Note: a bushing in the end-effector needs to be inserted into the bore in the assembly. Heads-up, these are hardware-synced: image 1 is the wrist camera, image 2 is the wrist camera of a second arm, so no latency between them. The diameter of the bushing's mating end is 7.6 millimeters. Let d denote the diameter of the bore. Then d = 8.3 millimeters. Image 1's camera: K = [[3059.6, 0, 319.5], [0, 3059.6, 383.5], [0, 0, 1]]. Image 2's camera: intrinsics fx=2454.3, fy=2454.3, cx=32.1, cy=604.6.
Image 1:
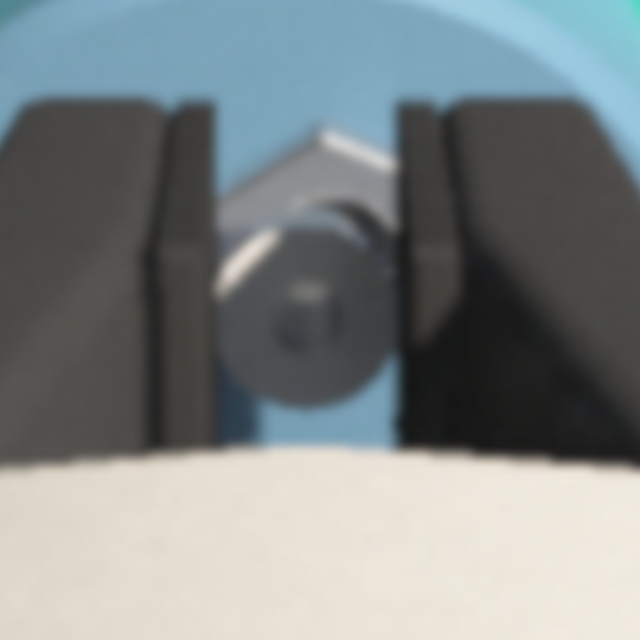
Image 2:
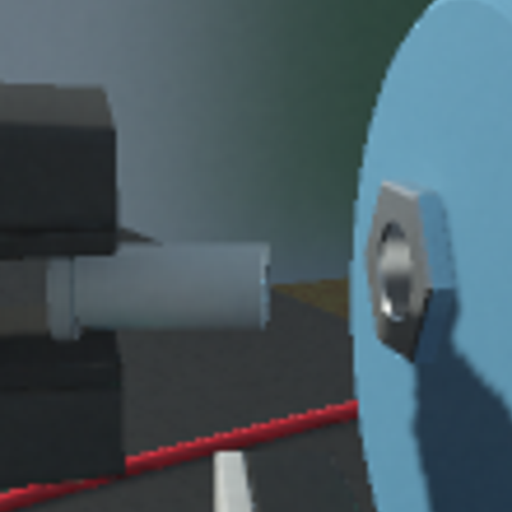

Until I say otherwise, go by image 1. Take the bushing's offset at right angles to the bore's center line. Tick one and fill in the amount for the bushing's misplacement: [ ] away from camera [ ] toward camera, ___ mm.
Toward camera, 5.1 mm

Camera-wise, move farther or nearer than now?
Farther

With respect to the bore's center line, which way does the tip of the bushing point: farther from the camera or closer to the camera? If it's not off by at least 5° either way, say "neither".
Farther

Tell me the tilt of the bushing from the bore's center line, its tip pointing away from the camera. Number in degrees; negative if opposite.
21

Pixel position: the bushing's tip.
(306, 268)

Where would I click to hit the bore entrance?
(332, 255)

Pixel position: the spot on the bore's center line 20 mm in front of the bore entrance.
(347, 419)

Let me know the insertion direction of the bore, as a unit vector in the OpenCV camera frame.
[-0.04, -0.52, 0.85]

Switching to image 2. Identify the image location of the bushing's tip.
(265, 286)

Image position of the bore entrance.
(394, 271)

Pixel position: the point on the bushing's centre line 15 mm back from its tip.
(102, 285)

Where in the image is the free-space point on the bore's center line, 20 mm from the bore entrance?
(179, 284)

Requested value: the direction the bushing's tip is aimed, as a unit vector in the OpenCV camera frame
[0.99, 0.03, -0.16]

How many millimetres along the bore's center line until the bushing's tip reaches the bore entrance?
10.5 mm

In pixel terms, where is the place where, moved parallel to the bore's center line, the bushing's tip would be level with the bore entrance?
(374, 279)

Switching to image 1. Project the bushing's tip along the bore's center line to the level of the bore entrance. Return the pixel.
(300, 187)

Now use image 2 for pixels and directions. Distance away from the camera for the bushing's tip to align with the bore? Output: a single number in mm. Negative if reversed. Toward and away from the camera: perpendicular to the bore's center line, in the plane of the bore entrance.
-5.4

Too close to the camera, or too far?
Too far.
